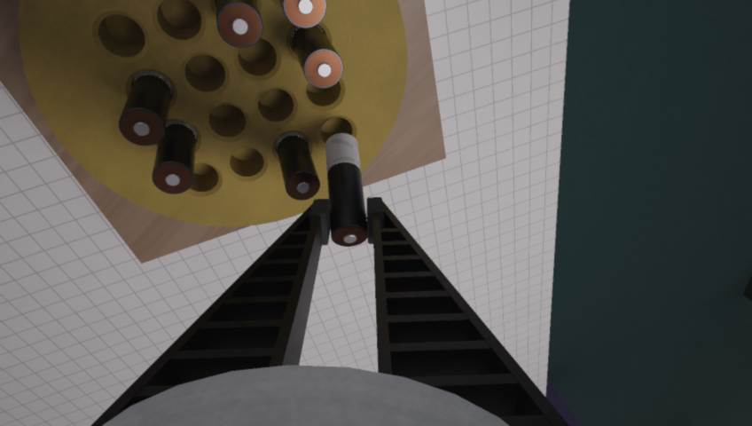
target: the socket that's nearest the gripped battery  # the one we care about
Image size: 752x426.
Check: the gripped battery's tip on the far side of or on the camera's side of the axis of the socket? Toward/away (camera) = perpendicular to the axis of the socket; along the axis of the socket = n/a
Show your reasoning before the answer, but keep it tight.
Tip at (341, 144), socket at (337, 134)
Gap along the axis ≈ 12.4 mm
Pushed straight in, it lands at (335, 132)
Its miss has a component of 2.2 px towards the camera
Scale that way ≈ 1.92 px/mm
Offset = 2.2 / 1.92 = 1.1 mm
Final answer: Camera's side
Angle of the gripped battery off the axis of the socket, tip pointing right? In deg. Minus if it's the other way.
+13
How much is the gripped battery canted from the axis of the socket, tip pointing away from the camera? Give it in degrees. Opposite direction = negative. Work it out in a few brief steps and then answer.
Tip at (341, 144)
50 mm back along its center line: (349, 236)
If it were straight, that would be at (370, 208)
The difference has a component of 21.3 px away from the camera
At about 2.08 px/mm, that's 21.3 / 2.08 = 10.2 mm
Its back end leans asin(10.2 / 50) = 12° that way, so its tip points towards the camera
Final answer: -12
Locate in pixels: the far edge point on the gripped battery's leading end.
(347, 155)
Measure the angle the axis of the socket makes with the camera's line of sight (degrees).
29°
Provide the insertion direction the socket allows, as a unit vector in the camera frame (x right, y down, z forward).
[-0.27, -0.58, 0.77]
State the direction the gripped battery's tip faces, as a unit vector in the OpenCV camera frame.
[-0.11, -0.79, 0.61]
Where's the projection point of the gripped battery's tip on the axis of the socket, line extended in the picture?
(343, 146)
